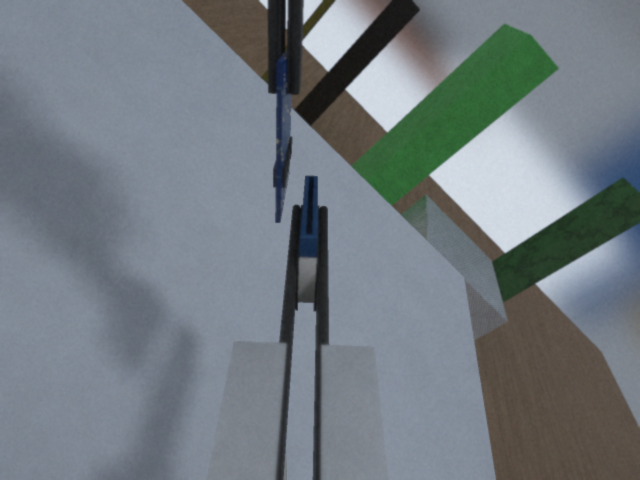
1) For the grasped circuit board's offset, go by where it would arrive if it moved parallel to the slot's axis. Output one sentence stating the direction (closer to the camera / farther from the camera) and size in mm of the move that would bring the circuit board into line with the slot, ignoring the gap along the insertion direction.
Move it 3.9 mm closer to the camera.

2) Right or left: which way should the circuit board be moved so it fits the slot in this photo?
right
